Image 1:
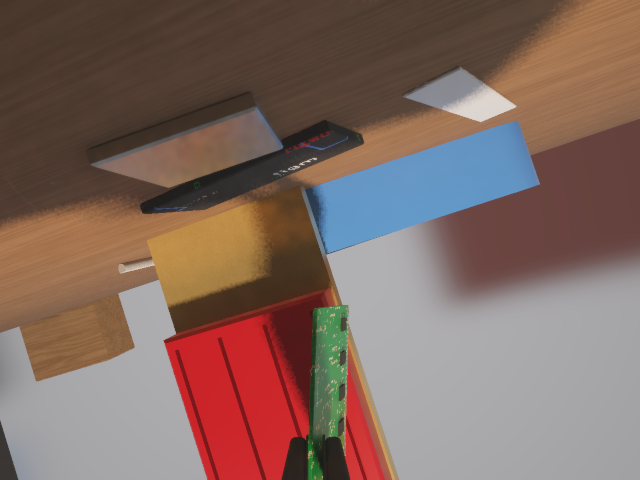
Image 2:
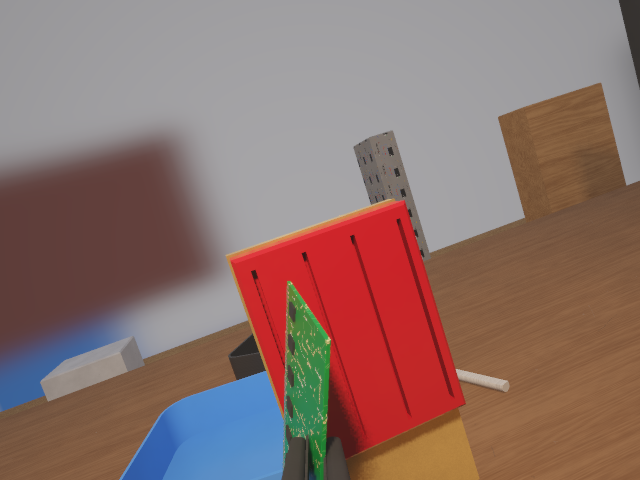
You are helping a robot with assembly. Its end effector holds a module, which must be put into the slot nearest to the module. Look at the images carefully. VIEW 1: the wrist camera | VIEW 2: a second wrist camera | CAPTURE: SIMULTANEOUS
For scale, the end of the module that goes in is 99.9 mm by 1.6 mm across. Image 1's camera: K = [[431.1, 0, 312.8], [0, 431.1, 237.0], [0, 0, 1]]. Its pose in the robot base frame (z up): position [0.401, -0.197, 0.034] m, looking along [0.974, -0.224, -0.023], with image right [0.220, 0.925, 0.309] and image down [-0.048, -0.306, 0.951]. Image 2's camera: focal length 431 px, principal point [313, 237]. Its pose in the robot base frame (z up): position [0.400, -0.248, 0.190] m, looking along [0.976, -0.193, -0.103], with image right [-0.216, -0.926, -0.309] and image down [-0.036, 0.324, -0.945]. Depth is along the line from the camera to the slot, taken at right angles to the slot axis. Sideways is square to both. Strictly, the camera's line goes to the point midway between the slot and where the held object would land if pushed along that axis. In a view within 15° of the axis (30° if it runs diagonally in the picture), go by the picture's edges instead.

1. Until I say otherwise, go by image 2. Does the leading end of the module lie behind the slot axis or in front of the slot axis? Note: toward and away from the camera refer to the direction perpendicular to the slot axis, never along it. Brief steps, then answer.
Image 2: leading end at [286, 387], slot at [286, 368]
Image 1: leading end at [344, 417], slot at [343, 410]
Let g be the gap along the axis, d the offset away from image 2's camera, and s the offset to the right in image 2
s ≈ -4.0 mm
In image 2 it looks 7.5 mm out along the axis: 0.36 g + 0.93 d + 0.02 s = 7.5
In image 1 it looks 2.8 mm out along the axis: 0.44 g - 0.68 d + 0.59 s = 2.8
Solving: g = 15.2 mm, d = 2.3 mm
Final answer: behind

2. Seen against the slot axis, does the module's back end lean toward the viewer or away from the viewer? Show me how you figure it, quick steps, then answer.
If it were straight, the module would be seen about 23° from end-on
It's seen about 33° from end-on
Its back end leans 33 - 23 = 10° away from the viewer, so its leading end points toward the viewer
Final answer: away

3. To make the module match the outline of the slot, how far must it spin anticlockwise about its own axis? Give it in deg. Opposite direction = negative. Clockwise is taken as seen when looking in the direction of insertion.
+18
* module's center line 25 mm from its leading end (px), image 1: [332, 434]
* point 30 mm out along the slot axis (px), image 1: [332, 441]
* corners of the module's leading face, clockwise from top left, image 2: [286, 287], [290, 286], [285, 478], [282, 479]
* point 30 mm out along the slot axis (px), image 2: [298, 392]
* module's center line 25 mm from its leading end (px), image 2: [298, 422]
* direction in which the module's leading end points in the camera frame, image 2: [-0.26, -0.21, 0.94]
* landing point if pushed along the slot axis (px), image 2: [281, 376]
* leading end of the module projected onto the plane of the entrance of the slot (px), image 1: [349, 403]

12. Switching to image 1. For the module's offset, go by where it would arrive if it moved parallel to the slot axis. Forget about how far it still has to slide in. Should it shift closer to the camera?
No

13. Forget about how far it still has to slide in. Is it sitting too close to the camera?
Yes
